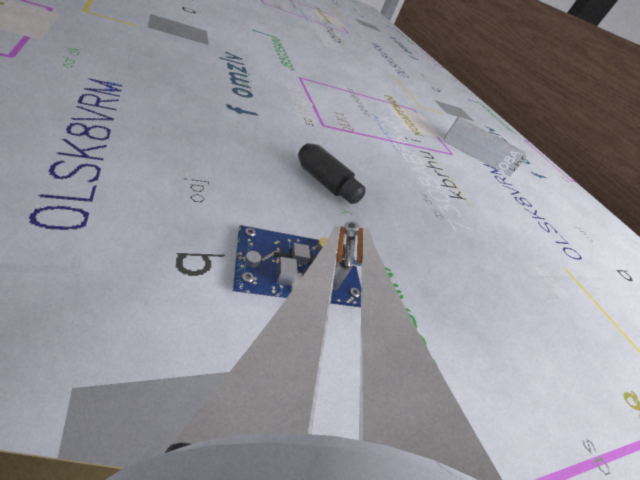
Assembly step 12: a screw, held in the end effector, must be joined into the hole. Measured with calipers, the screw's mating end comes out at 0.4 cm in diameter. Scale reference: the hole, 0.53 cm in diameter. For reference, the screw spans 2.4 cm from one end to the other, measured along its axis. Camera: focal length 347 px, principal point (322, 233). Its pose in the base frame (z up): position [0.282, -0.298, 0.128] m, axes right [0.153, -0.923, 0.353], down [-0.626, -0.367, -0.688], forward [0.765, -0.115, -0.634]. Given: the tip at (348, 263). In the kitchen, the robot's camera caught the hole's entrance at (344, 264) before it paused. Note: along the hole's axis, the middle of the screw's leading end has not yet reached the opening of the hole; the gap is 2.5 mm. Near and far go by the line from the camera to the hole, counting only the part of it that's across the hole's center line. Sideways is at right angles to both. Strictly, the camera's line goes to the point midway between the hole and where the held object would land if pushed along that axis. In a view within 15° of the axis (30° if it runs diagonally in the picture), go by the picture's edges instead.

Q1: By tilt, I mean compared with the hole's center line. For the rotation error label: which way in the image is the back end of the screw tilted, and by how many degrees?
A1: Left, 18°
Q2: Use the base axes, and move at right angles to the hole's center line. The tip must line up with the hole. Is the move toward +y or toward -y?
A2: +y
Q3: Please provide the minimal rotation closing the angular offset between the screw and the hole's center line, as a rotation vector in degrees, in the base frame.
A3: [20, 6, 0]
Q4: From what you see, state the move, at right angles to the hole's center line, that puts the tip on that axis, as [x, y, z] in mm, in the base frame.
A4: [1.0, 1.4, 0.0]
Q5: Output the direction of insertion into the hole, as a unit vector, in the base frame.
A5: [0.00, 0.00, -1.00]
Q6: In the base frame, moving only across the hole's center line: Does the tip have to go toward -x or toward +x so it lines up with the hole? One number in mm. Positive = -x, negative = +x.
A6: -1.0
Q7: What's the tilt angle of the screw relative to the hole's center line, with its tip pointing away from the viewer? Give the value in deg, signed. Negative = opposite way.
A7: 12
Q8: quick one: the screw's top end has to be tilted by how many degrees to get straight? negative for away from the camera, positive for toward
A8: -12°
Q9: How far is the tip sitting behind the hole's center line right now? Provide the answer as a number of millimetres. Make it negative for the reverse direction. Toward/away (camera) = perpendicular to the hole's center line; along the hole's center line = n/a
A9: -0.6
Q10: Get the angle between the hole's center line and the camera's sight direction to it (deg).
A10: 48
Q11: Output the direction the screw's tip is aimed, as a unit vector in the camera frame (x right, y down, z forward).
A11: [0.00, 0.71, 0.71]
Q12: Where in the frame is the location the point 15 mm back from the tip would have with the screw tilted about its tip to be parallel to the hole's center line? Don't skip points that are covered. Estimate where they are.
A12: (362, 241)
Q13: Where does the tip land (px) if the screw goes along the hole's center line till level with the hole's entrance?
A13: (346, 266)
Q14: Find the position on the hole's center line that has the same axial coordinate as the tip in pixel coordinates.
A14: (346, 260)
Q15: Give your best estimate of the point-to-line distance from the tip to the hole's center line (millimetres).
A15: 1.8
